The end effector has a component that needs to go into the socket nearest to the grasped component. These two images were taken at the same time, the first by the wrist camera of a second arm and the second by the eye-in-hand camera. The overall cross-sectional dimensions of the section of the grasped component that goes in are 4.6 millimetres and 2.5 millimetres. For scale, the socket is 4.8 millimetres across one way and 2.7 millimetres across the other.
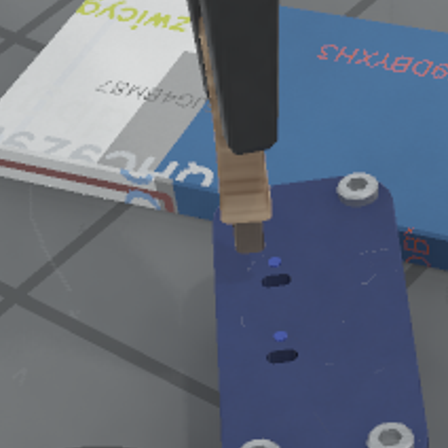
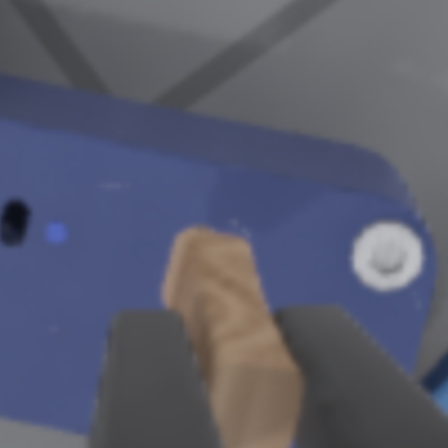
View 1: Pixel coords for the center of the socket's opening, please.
[276, 280]
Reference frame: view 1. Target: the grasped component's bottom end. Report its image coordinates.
[250, 248]
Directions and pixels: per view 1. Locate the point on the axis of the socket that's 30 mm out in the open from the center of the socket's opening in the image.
[249, 126]
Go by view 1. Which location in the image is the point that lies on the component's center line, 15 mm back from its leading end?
[241, 164]
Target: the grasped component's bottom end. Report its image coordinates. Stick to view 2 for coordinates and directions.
[197, 247]
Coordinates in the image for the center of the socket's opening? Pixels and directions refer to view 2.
[189, 259]
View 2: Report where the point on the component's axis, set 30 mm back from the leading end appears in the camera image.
[239, 372]
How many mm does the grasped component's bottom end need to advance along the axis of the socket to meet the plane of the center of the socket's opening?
7 mm
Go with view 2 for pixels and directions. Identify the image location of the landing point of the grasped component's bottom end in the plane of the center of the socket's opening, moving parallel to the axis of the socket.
[197, 228]
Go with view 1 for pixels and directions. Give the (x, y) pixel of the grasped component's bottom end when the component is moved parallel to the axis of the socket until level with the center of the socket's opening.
[256, 282]
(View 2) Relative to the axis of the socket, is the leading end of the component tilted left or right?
Left
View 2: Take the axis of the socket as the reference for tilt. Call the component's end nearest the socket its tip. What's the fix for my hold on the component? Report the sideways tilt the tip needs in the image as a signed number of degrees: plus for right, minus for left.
5.9°
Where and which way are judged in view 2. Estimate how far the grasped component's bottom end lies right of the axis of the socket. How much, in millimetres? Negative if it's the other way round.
1
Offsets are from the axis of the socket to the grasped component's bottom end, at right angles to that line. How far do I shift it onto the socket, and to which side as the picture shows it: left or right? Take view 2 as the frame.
1 mm to the left
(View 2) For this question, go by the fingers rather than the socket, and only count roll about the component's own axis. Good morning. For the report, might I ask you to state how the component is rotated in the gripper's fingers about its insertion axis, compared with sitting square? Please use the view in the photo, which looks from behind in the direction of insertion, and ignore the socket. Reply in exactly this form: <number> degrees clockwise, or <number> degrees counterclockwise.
11.9 degrees clockwise
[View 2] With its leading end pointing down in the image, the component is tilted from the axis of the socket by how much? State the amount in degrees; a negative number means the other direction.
-4.4
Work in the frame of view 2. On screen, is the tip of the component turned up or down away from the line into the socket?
up
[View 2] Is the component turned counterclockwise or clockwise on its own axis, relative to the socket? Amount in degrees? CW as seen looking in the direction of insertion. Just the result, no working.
Clockwise, 0.8 degrees
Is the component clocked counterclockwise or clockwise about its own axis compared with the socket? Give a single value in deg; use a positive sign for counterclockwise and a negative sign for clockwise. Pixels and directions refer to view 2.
-0.8
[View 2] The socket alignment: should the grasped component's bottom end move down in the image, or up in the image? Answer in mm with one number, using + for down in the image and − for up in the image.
3
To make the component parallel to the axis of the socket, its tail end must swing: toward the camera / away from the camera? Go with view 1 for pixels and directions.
Toward
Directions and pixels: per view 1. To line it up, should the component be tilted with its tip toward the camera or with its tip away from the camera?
Tilt it 6.4° with its tip away from the camera.
